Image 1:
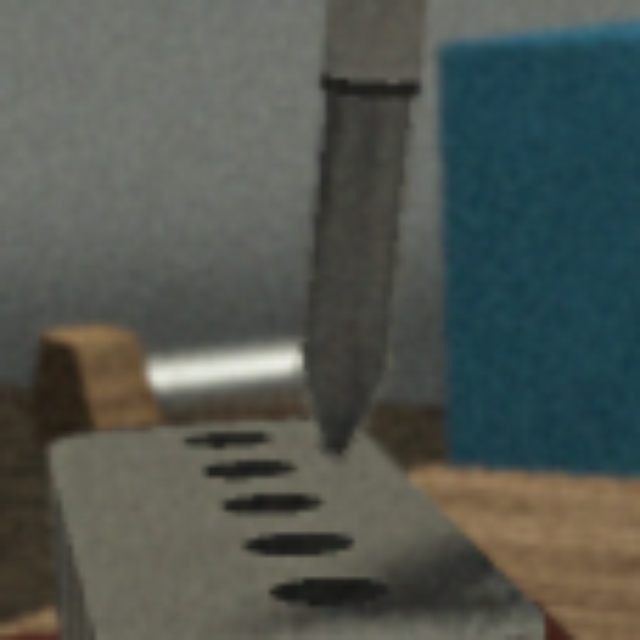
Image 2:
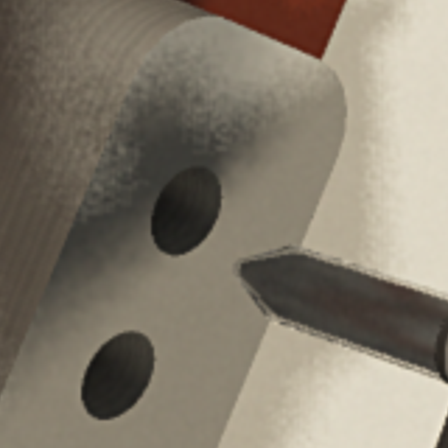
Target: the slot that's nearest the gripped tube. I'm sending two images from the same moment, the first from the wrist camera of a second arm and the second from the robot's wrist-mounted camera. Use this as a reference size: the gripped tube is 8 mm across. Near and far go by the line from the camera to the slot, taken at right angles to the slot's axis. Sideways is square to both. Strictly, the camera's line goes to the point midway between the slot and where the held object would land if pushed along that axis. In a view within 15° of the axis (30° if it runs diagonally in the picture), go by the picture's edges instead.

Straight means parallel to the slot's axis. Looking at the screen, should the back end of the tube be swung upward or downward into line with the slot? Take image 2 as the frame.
downward
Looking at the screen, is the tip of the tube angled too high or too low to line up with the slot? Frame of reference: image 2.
Too low
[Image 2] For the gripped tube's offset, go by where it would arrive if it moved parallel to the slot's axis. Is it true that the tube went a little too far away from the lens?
No
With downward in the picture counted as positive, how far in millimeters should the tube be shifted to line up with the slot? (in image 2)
-3 mm
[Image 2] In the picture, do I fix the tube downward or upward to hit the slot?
Fix it upward in the picture.
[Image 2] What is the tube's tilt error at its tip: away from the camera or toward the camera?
The tip is off by 7° away from the camera.
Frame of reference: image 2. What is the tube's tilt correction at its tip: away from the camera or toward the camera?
The tip needs 7° toward the camera.
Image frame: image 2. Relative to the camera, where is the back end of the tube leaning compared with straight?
Toward the camera
